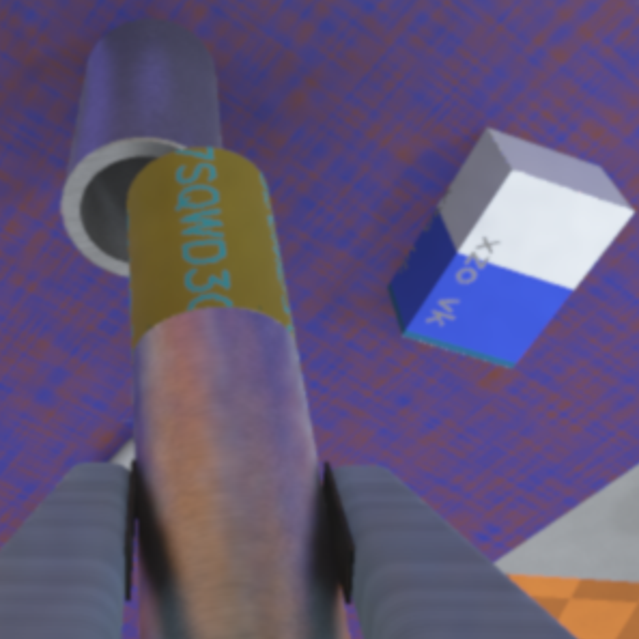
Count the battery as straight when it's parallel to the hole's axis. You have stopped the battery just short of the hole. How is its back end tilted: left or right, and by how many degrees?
Right, 3°

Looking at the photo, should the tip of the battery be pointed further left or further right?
It should be pointed further right.

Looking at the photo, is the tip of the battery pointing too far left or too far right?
It's pointing too far left.

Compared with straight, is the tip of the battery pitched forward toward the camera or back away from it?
The tip is pitched forward toward the camera.

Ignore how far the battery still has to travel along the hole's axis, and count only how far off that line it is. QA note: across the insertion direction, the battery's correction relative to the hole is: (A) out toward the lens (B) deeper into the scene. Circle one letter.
B

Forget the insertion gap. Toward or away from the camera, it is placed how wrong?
Too much toward the camera

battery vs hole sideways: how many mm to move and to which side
8.3 mm, left

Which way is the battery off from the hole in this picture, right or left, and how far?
Right, 8.3 mm

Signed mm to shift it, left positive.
8.3 mm
